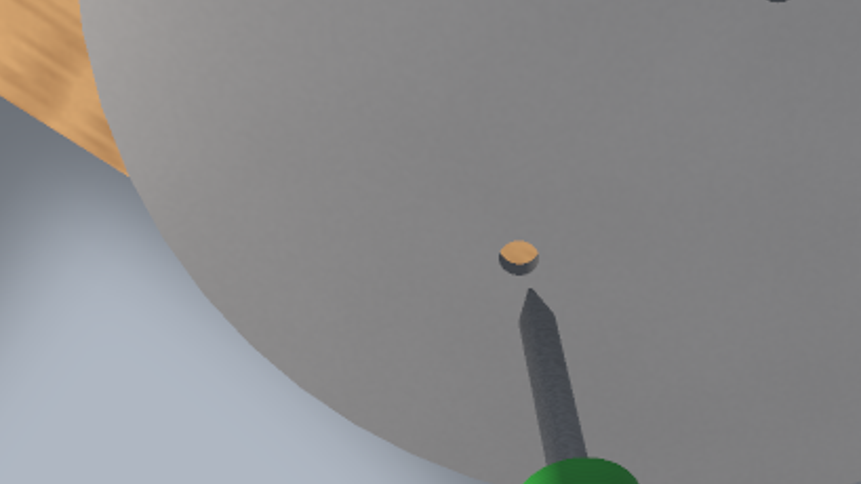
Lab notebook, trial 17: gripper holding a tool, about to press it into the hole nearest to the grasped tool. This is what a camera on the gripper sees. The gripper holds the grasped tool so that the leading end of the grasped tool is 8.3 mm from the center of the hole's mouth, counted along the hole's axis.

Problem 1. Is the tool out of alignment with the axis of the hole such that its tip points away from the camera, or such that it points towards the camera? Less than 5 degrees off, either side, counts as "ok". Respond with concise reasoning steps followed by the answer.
If it were straight, the tool would be seen about 33° from end-on
It's seen about 35° from end-on
Its tail end leans 35 - 33 = 2° away from the camera, so its tip points towards the camera
Answer: ok

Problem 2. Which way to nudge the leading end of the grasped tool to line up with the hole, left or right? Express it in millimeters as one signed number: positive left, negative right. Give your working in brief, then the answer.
Tip at x=530, y=290, hole at x=519, y=258
Gap along the axis ≈ 8.3 mm
Pushed straight in, it lands at x=530, y=245
Its miss has a component of 11.5 px right
Scale that way ≈ 9.81 px/mm
Offset = 11.5 / 9.81 = 1.2 mm
Answer: 1.2

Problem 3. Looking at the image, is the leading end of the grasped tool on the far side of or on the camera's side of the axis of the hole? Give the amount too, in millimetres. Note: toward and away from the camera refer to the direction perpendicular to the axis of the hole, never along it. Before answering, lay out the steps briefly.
Tip at x=530, y=290, hole at x=519, y=258
Gap along the axis ≈ 8.3 mm
Pushed straight in, it lands at x=530, y=245
Its miss has a component of 13.2 px towards the camera
Scale that way ≈ 8.42 px/mm
Offset = 13.2 / 8.42 = 1.6 mm
Answer: camera's side, 1.6 mm

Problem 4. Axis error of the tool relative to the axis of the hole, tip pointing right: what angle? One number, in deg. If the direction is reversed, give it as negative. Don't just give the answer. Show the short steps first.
Tip at x=530, y=290
20 mm back along its center line: x=558, y=420
If it were straight, that would be at x=529, y=417
The difference has a component of 29.0 px right
At about 11.62 px/mm, that's 29.0 / 11.62 = 2.5 mm
Its tail end leans asin(2.5 / 20) = 7° that way, so its tip points left
Answer: -7
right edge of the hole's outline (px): x=539, y=258
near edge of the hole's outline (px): x=519, y=240
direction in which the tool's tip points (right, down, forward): [-0.13, -0.63, 0.76]
